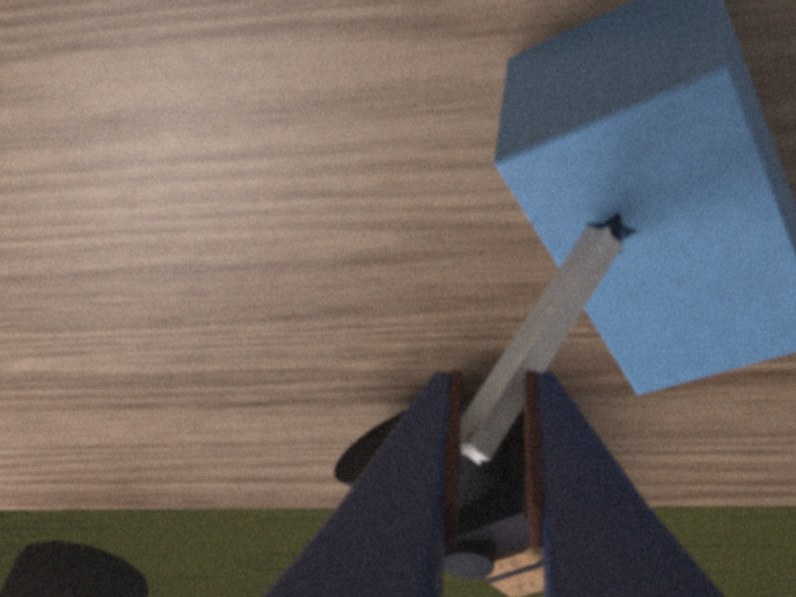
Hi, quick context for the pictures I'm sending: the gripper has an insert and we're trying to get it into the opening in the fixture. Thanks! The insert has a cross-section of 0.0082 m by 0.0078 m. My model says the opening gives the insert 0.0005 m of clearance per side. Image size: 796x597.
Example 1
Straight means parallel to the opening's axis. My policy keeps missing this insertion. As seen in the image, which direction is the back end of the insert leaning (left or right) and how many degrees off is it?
Left, 27 degrees

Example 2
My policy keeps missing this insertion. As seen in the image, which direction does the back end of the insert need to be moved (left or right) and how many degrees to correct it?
Right, 27 degrees

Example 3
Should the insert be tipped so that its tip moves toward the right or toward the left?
Its tip should move toward the left.

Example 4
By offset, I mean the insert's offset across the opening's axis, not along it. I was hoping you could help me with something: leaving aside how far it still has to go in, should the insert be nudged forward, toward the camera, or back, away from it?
back

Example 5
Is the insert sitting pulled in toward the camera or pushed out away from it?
Pulled in toward the camera, 1.0 mm.

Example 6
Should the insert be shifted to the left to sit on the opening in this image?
No

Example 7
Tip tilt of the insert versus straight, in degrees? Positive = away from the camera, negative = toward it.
-11°
